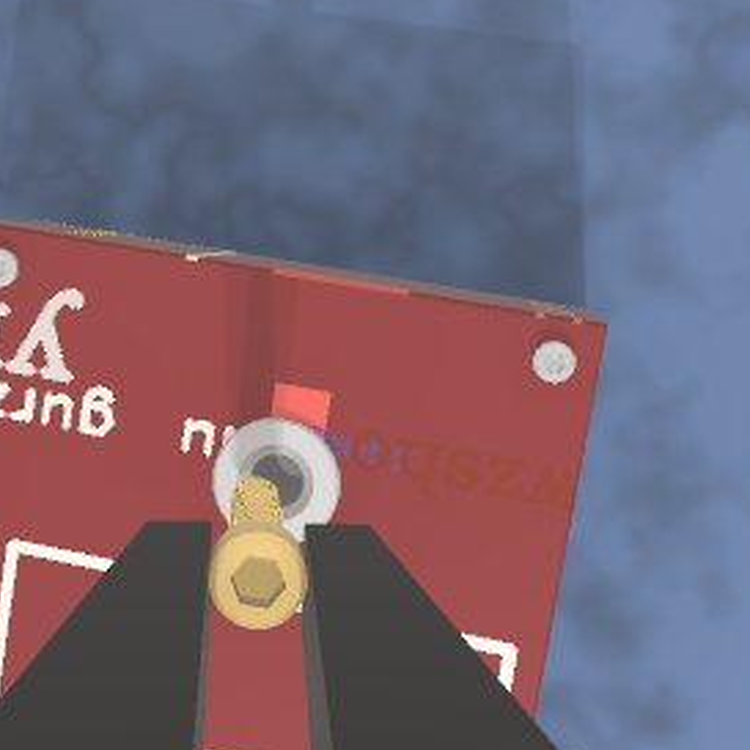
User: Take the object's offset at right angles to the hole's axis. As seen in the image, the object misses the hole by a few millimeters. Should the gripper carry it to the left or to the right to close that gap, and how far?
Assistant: To the right, 2.1 mm
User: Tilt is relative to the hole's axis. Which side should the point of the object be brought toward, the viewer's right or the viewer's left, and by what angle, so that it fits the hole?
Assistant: The viewer's right, 10°
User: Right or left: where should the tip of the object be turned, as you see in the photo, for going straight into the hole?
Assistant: right
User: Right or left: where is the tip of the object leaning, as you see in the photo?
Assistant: left
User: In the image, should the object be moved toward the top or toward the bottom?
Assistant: Top
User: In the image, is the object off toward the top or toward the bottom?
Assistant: Bottom
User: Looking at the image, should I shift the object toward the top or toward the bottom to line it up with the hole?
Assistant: Shift it toward the top of the image.
